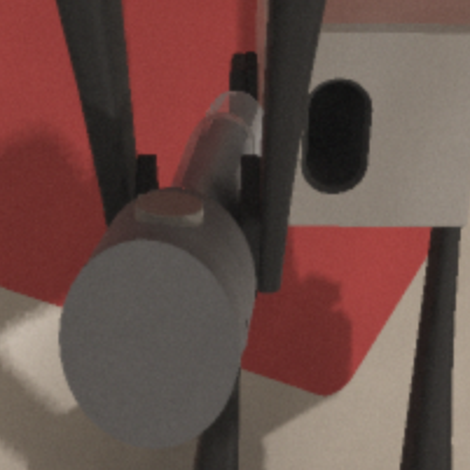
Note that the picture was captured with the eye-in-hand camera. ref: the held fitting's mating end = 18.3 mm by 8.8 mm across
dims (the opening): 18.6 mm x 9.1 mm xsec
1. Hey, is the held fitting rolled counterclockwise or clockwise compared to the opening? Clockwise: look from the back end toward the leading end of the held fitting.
Clockwise
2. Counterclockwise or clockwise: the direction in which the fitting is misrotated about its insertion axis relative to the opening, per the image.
clockwise
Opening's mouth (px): (336, 138)
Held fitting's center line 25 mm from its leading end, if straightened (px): (234, 222)
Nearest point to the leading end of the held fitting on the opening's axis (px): (338, 148)
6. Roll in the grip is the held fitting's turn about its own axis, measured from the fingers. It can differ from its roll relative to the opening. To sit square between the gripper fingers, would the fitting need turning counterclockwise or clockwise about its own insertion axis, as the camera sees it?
Counterclockwise
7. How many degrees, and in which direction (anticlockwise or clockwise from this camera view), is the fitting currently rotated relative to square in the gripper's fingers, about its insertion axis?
3.8°, clockwise
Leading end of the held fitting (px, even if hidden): (234, 145)
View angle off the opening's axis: 25.1°
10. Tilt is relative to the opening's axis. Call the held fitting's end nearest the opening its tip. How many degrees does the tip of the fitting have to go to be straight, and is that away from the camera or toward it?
7.8°, toward the camera
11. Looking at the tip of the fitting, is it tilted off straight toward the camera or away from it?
Away
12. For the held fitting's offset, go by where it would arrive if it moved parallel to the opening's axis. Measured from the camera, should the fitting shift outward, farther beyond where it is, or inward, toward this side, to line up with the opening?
Outward
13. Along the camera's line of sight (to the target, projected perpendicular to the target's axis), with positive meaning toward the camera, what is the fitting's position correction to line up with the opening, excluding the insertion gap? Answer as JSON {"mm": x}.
{"mm": -2.8}
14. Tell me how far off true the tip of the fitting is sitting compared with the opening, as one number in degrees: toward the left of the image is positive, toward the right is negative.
-6.7°
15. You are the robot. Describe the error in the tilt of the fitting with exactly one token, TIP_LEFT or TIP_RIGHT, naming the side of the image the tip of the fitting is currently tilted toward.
TIP_RIGHT
